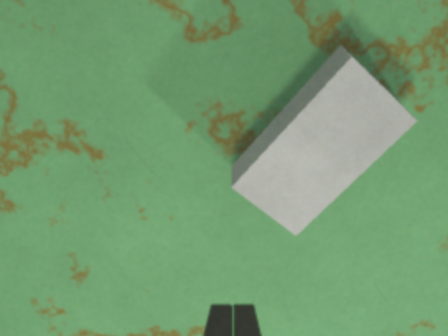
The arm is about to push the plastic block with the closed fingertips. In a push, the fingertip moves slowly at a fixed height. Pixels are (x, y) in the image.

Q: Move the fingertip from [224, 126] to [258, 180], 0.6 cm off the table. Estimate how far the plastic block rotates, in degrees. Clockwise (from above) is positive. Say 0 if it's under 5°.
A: -25
